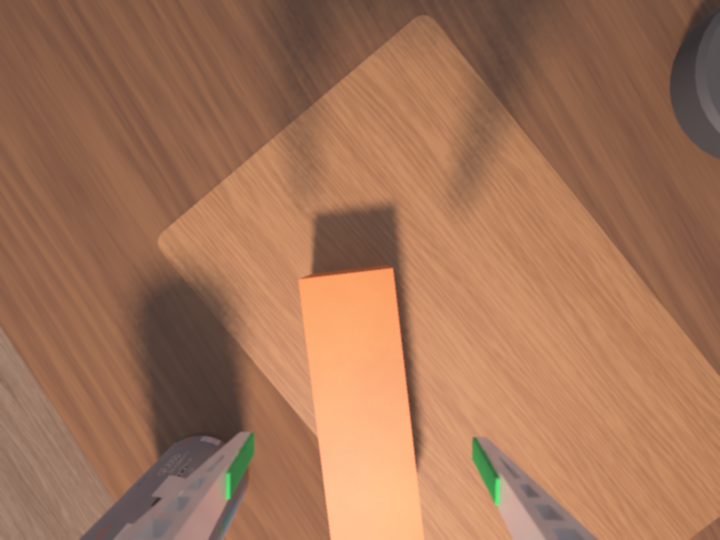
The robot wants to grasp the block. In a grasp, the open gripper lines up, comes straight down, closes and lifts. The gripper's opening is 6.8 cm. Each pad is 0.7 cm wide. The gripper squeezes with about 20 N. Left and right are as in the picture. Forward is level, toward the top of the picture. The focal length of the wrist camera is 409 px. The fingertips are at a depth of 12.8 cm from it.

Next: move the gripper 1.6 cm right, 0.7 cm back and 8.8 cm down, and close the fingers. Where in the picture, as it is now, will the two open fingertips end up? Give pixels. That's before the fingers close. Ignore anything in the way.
(329, 378) and (457, 380)

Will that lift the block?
No
